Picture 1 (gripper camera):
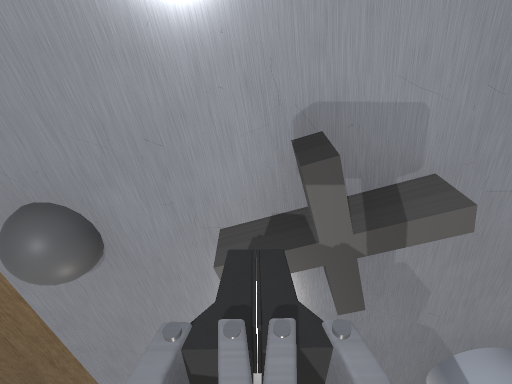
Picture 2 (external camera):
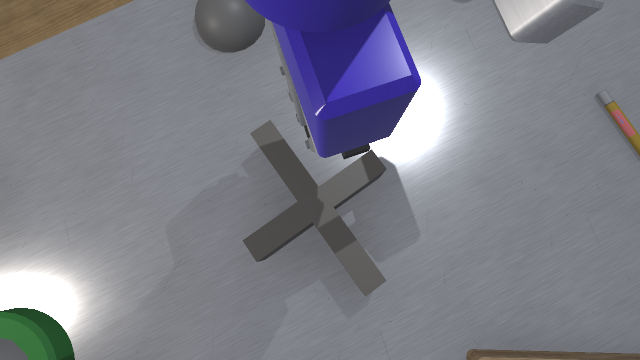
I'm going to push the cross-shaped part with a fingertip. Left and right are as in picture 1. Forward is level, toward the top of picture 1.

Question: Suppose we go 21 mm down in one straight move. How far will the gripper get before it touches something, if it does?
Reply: All the way
